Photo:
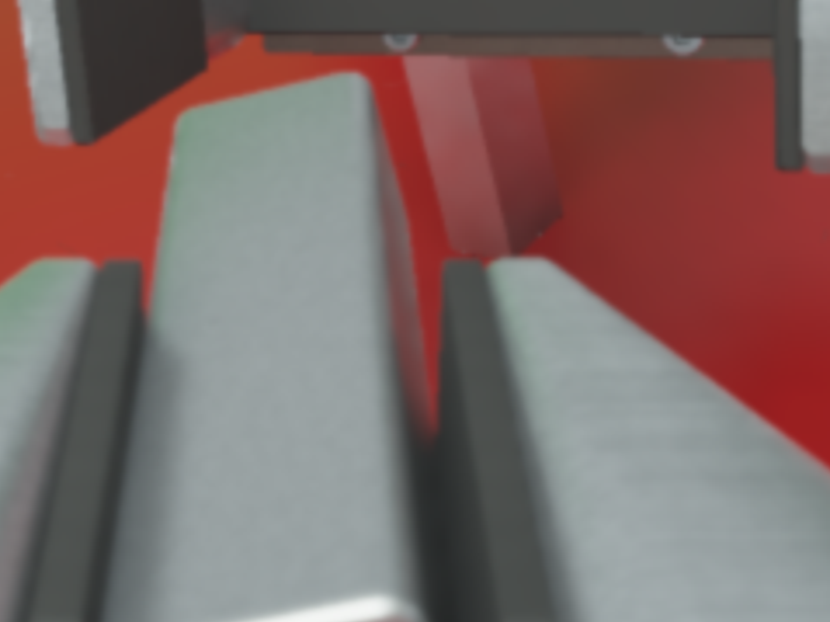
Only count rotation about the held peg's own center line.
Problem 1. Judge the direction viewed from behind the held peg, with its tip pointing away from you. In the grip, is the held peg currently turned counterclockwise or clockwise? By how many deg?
Counterclockwise, 14.6 degrees
